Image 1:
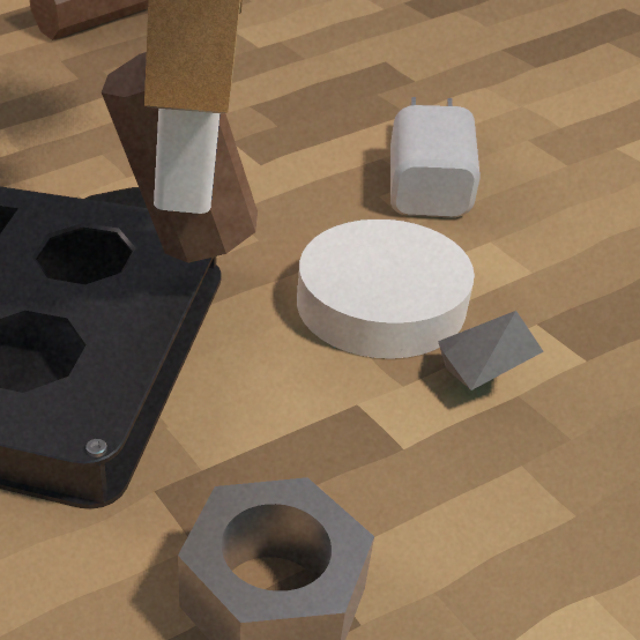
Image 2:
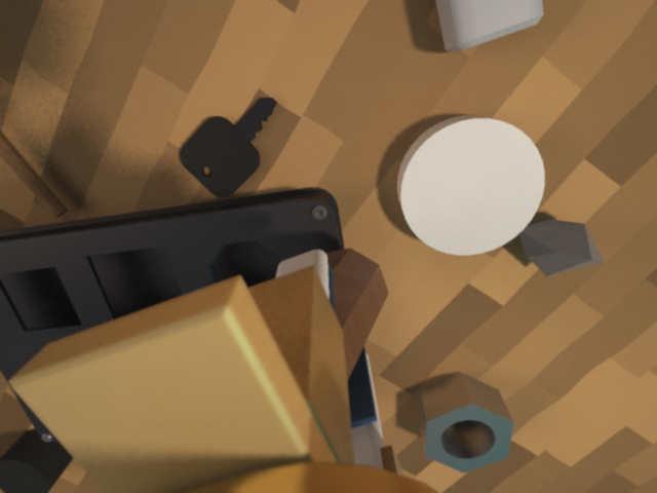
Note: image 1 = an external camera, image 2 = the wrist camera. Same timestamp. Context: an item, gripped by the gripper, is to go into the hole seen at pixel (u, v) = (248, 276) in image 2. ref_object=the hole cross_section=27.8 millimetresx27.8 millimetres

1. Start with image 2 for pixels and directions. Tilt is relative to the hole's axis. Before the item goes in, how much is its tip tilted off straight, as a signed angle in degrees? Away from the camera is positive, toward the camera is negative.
-8°
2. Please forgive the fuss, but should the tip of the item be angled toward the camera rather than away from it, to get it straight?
No
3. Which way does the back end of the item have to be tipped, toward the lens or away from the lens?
Toward the lens
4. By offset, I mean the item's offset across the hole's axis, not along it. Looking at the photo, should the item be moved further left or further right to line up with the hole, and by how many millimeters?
Further left, 37.1 mm
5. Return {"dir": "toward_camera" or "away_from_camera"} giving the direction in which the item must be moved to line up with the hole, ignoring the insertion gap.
{"dir": "away_from_camera"}
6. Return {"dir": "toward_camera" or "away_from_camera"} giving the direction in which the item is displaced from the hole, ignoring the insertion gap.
{"dir": "toward_camera"}
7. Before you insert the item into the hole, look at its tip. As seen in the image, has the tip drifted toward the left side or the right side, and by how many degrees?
The right side, 16 degrees
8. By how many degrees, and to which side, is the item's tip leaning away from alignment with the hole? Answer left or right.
16 degrees, right
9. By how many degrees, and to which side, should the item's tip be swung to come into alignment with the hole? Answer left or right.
16 degrees, left
